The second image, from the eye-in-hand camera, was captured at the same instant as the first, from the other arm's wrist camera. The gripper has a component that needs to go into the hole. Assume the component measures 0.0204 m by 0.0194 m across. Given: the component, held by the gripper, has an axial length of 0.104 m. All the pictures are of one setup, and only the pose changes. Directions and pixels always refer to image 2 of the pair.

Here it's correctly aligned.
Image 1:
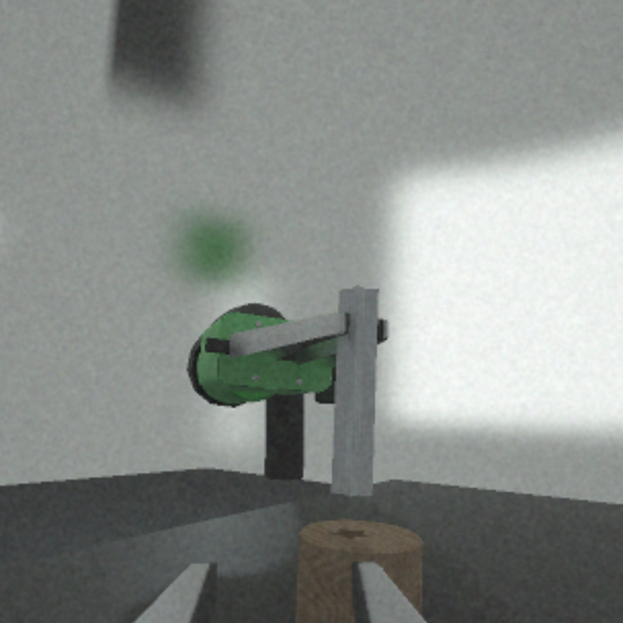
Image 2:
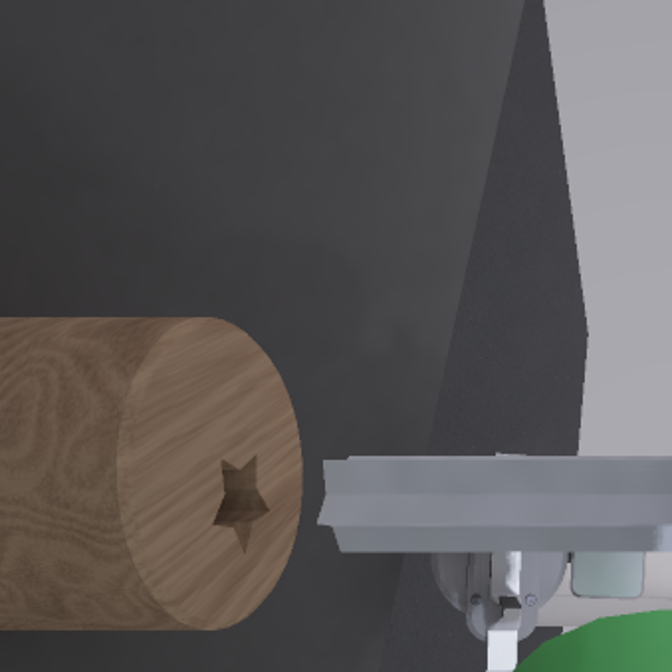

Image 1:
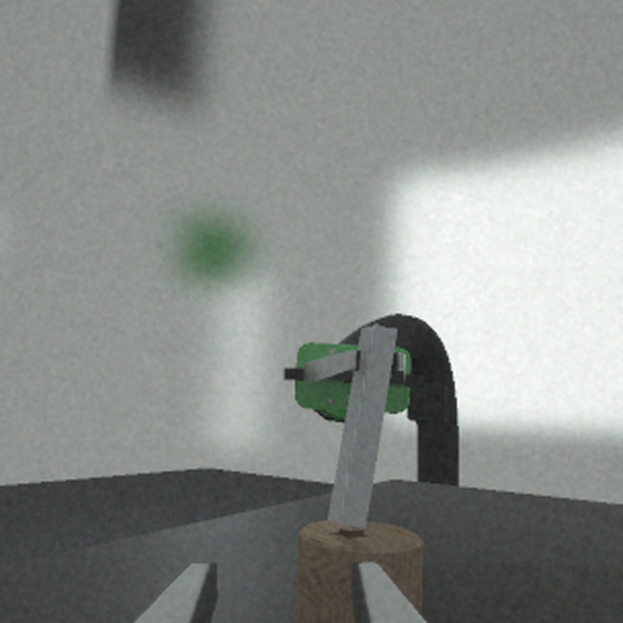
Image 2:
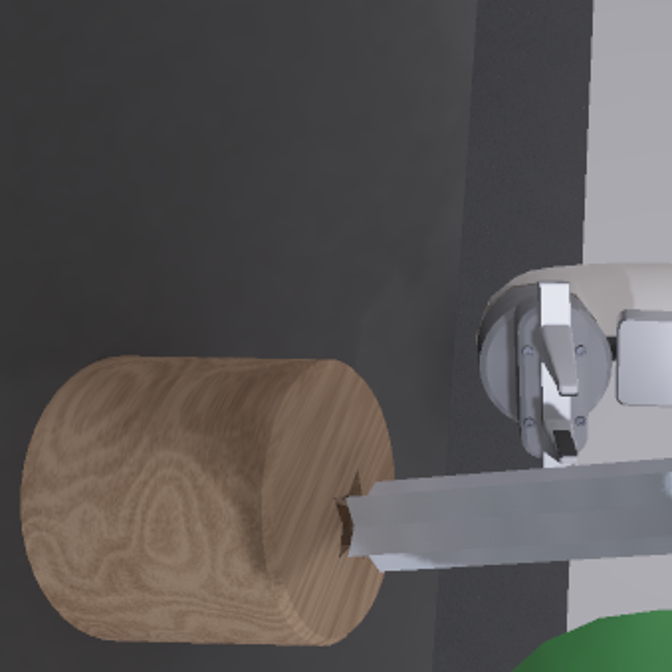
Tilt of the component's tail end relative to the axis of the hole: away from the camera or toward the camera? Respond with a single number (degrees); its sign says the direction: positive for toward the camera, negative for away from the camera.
9.3
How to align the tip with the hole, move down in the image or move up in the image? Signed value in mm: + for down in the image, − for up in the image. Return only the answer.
-2.0
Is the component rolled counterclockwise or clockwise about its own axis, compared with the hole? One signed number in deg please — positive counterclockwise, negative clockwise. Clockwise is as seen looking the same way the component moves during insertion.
-14.9
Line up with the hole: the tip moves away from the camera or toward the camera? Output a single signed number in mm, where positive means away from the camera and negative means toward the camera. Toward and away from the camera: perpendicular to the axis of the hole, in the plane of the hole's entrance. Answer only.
1.5
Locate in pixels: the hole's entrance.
(354, 517)

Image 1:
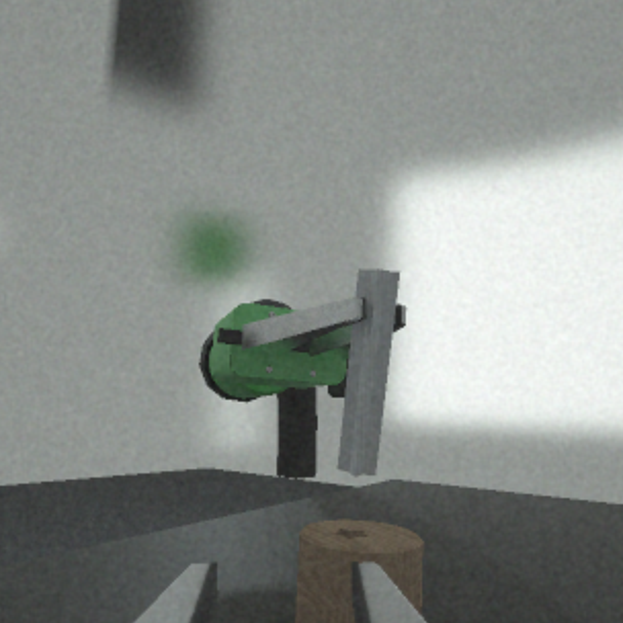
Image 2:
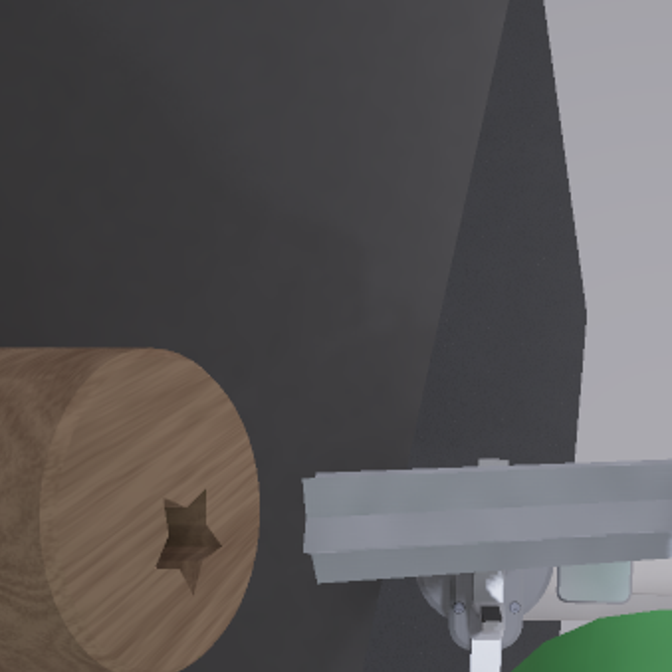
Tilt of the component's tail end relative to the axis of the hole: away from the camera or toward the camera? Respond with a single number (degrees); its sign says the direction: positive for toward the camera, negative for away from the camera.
-14.3
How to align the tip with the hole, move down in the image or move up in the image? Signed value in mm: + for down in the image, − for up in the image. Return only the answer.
2.8
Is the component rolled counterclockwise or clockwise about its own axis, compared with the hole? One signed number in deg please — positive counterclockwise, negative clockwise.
-1.5
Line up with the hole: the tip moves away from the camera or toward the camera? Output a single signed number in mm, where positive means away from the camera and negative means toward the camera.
12.8
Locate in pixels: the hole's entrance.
(189, 539)

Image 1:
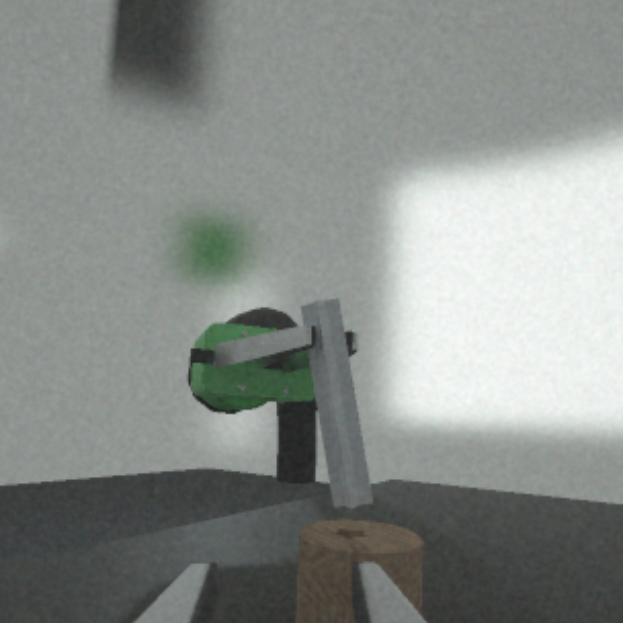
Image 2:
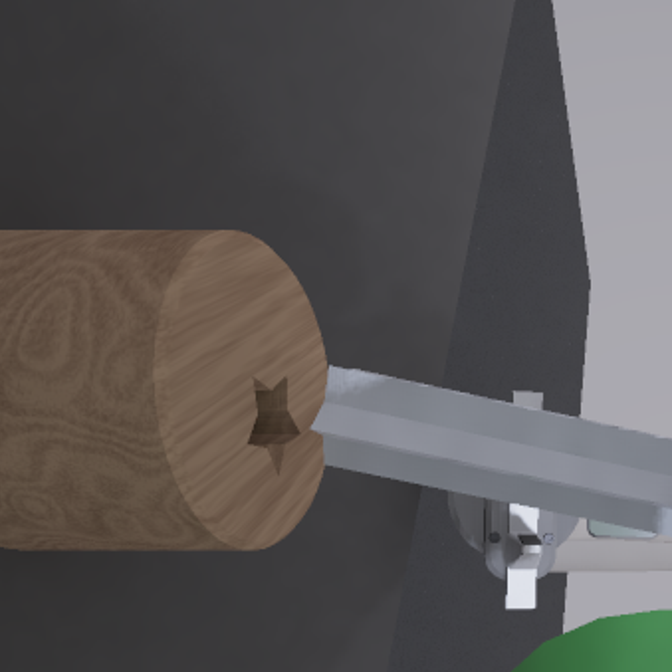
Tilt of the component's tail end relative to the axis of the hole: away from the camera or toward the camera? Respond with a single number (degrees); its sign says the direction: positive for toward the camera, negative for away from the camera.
-3.9
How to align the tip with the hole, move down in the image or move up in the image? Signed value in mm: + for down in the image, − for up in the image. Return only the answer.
2.1
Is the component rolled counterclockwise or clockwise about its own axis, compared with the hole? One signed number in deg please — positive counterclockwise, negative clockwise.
-3.4
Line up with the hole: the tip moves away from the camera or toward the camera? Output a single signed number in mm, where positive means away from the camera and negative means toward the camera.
4.9
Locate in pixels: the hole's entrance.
(274, 421)

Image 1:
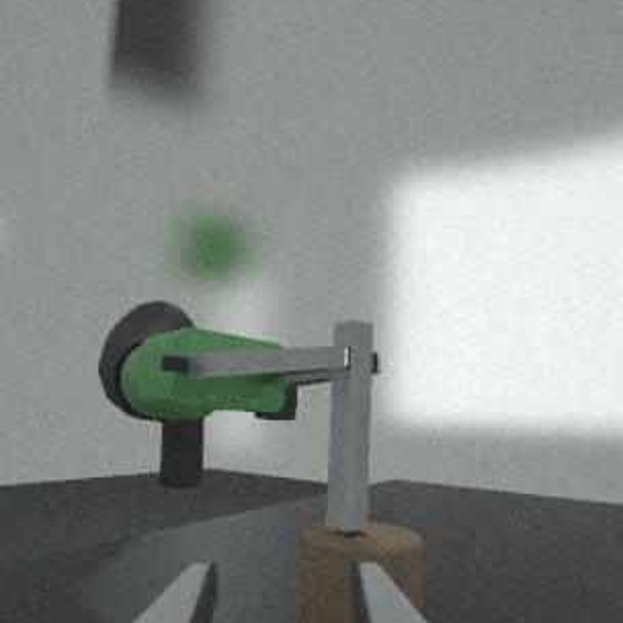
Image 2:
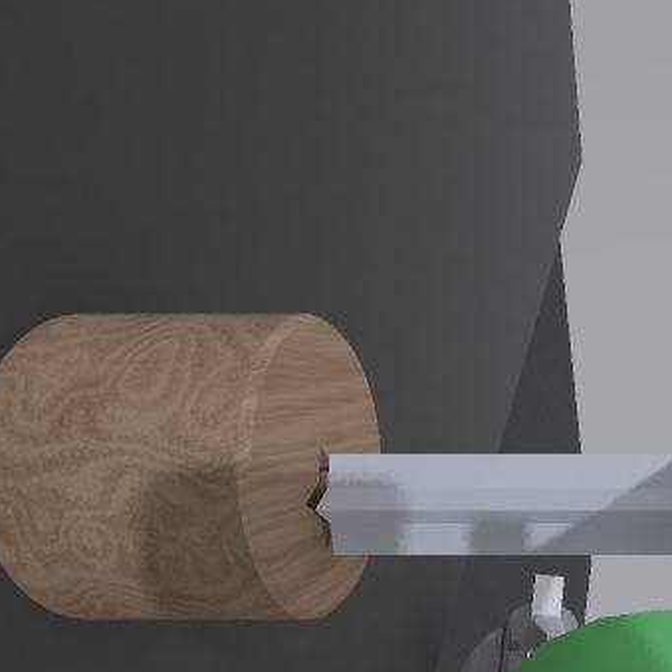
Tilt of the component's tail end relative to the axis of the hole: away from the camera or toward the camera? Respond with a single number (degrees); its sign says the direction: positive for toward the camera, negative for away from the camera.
0.0
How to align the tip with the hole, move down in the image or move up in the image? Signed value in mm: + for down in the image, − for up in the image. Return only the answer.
-1.3
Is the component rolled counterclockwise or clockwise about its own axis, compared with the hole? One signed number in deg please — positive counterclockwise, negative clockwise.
-0.8
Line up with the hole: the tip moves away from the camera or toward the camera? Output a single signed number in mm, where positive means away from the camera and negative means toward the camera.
2.1
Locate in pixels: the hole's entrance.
(331, 496)

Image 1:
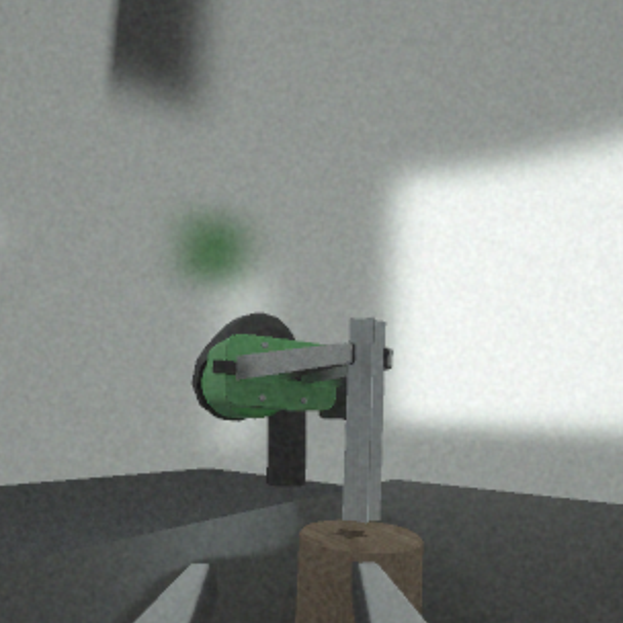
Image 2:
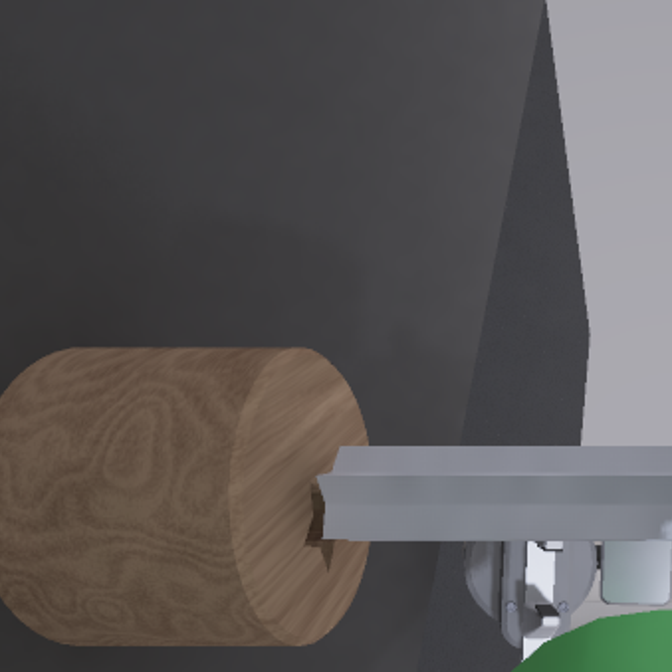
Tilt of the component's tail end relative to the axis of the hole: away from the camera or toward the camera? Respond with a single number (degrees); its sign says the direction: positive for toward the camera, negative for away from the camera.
0.0
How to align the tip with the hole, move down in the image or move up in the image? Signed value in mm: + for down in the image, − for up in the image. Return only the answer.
4.9
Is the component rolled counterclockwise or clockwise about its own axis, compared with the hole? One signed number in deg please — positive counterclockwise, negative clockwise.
24.7
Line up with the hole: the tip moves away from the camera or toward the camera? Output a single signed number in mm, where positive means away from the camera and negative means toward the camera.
7.9
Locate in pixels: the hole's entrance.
(326, 521)
